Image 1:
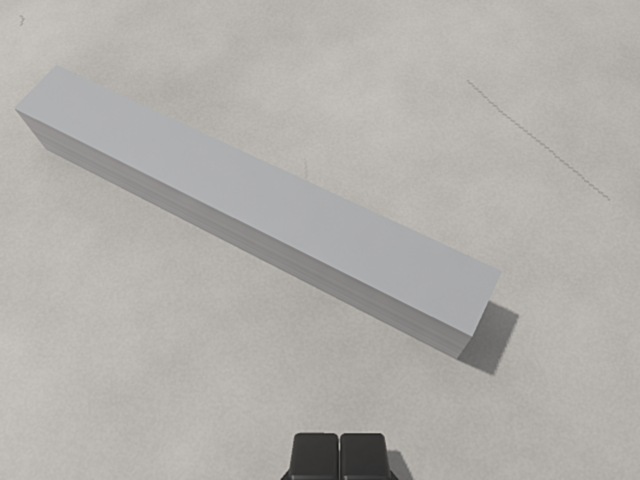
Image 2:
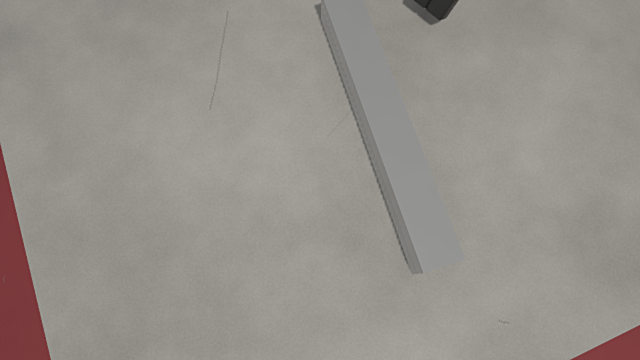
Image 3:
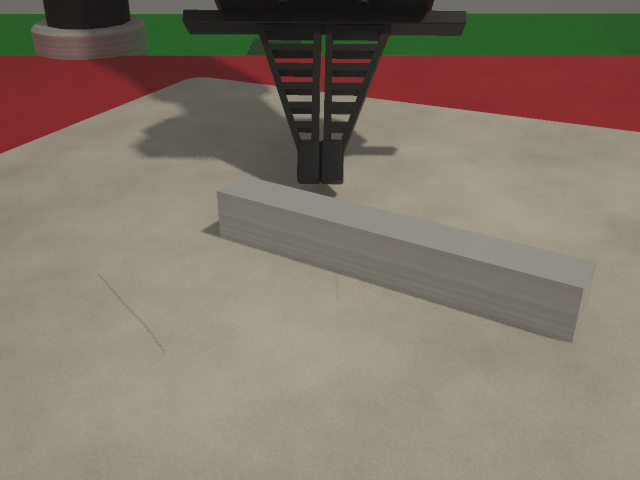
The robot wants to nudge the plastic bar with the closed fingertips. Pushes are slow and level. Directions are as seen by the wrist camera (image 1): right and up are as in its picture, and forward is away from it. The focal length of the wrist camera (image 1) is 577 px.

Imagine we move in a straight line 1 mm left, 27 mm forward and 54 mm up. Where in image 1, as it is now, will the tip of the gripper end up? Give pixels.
[332, 209]

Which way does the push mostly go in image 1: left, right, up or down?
up

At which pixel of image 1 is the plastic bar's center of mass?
[242, 201]

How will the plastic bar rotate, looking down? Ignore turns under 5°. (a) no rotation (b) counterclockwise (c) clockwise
b
